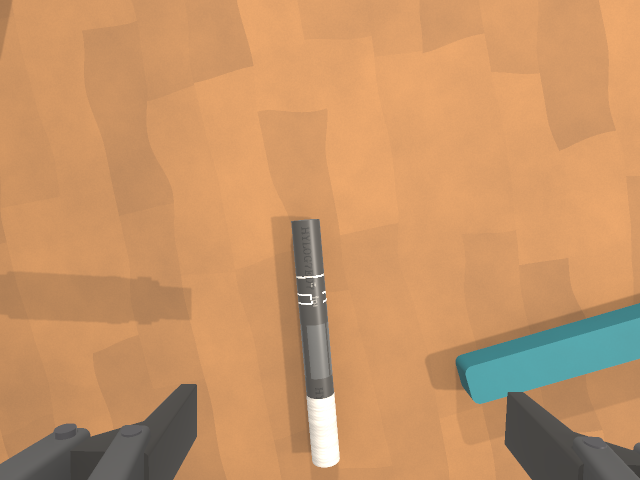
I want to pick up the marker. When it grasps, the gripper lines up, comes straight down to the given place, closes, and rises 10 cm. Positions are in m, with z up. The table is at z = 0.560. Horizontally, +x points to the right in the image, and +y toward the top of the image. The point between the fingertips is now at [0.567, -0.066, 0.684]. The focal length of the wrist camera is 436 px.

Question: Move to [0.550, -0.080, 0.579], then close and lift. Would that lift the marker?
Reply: No.

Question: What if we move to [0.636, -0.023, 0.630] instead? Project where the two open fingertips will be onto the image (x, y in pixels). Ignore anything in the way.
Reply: [396, 250] and [621, 255]
